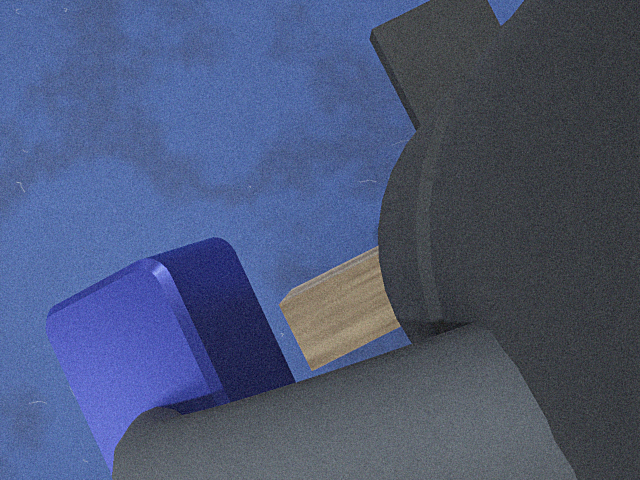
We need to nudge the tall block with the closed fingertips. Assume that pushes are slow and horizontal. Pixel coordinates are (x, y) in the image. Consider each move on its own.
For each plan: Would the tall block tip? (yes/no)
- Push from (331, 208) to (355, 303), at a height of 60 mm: yes
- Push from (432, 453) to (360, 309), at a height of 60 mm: yes
